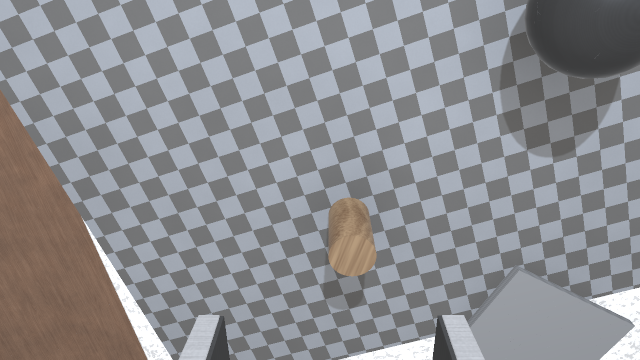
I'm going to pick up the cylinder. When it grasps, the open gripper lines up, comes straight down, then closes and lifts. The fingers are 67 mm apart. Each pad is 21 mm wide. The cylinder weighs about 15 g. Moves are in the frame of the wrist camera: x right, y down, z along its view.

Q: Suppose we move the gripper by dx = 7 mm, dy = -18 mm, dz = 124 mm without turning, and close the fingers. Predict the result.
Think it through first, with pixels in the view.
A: Open fingertips: [281, 236] and [392, 236]
Their height above the table: 22 mm
Way in: clear.
The fingers overlap it by 25 mm from their tips.
Width at the pads: 26 mm
Once gripped, the pads press on it head-on.
Weight: about 15 g
Center of mass: [350, 234], 2 mm horizontally from the middle of where it's gripped
The pads can hold that.
Answer: It's held firmly, and lifts cleanly.
